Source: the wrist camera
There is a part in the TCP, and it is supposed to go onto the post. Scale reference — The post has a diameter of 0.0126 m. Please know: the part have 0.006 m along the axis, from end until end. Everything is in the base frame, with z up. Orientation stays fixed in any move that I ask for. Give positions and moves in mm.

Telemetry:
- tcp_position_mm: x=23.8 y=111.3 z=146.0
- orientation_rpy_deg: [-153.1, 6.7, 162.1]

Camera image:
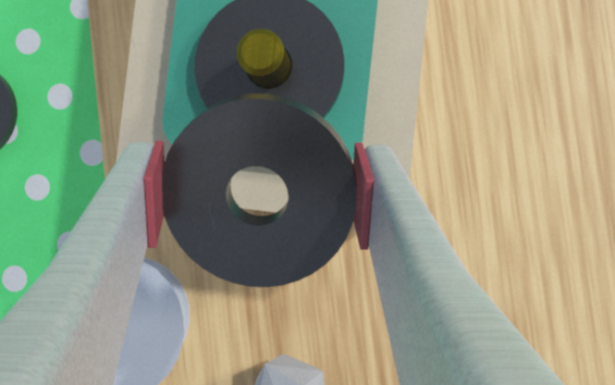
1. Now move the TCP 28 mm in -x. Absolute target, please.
x=-4.2 y=111.3 z=146.0
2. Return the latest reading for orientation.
[-153.1, 6.7, 162.1]
